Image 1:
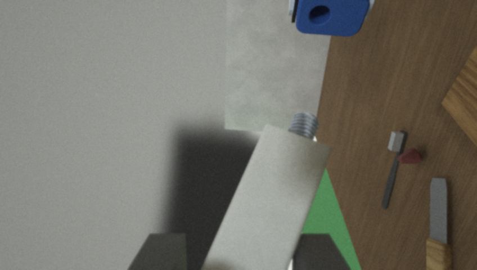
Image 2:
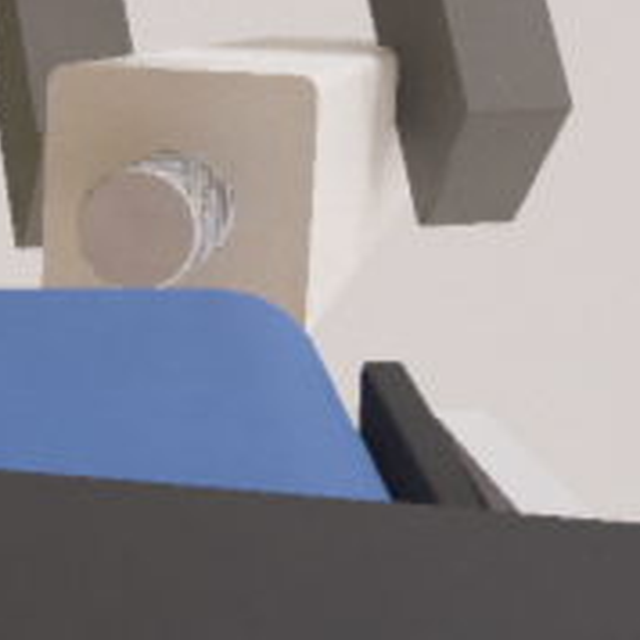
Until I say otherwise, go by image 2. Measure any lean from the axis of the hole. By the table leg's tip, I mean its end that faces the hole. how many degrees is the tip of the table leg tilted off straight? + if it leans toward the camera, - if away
+7.1°
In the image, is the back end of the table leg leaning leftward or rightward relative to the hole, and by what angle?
Rightward, 14.9°
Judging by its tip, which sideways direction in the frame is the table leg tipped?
Left
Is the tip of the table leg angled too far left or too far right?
Too far left
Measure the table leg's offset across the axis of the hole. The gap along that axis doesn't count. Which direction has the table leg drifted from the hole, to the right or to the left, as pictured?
It has drifted to the right.
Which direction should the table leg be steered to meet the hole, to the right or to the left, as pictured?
It should be steered to the left.
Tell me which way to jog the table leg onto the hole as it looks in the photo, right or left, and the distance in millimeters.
Left, 5 millimeters
